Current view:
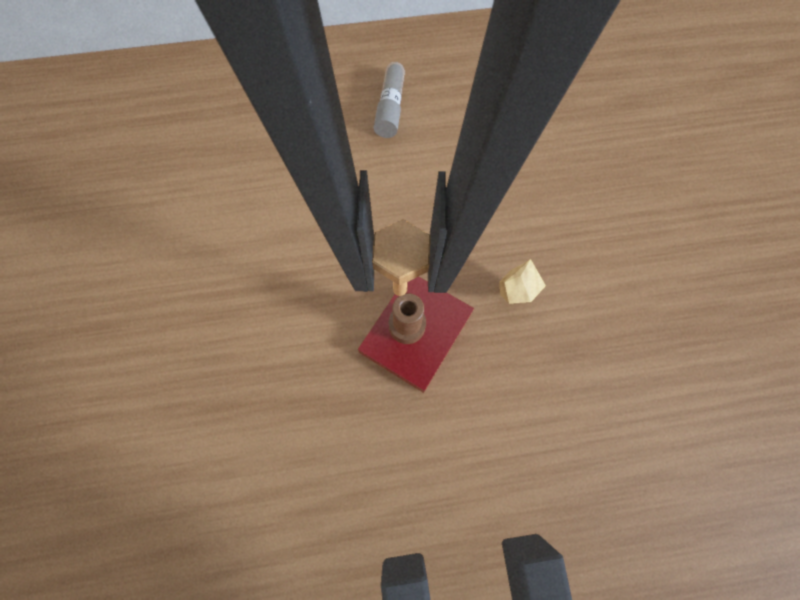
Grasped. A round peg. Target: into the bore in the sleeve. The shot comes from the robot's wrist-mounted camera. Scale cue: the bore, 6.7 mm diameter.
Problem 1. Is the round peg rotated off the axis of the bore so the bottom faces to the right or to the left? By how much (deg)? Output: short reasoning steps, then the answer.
Bottom at [399, 290]
30 mm back along its center line: [401, 259]
If it were straight, that would be at [400, 255]
The difference has a component of 1.1 px to the right
At about 3.14 px/mm, that's 1.1 / 3.14 = 0.4 mm
Its top leans asin(0.4 / 30) = 1° that way, so its bottom points to the left
=> 1° left
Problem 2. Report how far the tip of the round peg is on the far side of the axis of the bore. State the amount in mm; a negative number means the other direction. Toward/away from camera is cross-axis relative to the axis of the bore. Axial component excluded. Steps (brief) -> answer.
Bottom at [399, 290], bore at [408, 307]
Gap along the axis ≈ 8.9 mm
Pushed straight in, it lands at [399, 298]
Its miss has a component of 9.4 px further from the camera
Scale that way ≈ 2.32 px/mm
Offset = 9.4 / 2.32 = 4.1 mm
=> 4.1
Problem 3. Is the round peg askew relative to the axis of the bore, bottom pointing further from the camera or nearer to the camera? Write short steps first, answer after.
If it were straight, the round peg would be seen about 21° from end-on
It's seen about 19° from end-on
Its top leans 21 - 19 = 2° nearer to the camera, so its bottom points further from the camera
=> Further
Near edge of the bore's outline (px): [408, 315]
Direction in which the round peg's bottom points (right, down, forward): [-0.01, 0.28, 0.96]
